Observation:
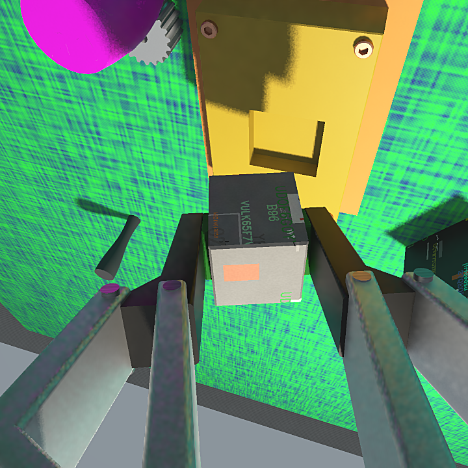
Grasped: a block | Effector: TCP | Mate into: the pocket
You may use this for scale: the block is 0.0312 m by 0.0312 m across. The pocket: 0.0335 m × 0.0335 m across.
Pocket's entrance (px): (284, 145)
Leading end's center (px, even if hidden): (251, 204)
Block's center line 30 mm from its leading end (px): (256, 261)
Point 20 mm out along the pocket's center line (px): (273, 175)
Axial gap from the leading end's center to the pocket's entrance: 42.9 mm
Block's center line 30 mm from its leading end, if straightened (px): (228, 266)
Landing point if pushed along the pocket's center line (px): (276, 133)
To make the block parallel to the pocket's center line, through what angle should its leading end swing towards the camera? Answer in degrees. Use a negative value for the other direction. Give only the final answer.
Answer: +13.1
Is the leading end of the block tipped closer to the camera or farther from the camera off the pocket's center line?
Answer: Farther
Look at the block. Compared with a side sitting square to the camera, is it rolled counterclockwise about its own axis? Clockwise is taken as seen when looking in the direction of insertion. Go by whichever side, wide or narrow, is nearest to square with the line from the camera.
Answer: No
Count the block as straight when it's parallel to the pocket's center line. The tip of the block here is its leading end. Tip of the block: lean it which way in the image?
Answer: Right
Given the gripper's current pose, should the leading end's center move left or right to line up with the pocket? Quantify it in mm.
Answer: Right, 4.9 mm
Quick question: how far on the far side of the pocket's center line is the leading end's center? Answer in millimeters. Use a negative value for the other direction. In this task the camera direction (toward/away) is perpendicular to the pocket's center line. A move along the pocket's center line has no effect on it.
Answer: -5.1
